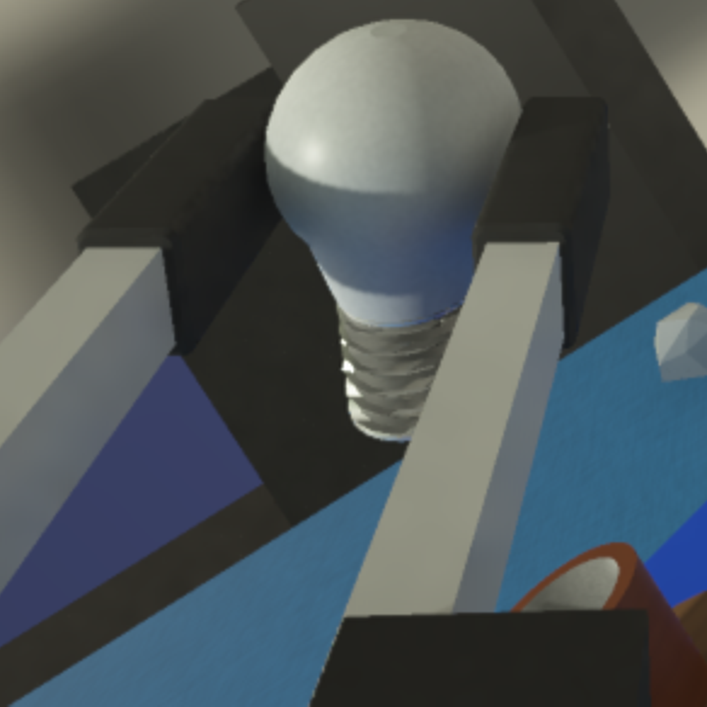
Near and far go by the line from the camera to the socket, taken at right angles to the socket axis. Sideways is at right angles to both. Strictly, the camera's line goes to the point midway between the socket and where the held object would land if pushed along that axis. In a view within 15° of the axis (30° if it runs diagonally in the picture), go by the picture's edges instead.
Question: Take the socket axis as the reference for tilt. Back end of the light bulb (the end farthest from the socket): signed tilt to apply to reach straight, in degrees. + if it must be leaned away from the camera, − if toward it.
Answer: 27.6°
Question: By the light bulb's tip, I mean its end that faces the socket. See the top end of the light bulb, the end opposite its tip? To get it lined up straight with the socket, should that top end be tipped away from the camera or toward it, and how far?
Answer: Away from the camera, 27.6 degrees.
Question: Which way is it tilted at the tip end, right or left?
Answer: left
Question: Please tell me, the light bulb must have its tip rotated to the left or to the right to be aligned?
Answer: To the right.
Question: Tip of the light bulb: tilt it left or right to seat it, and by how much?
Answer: Right by 20.6°
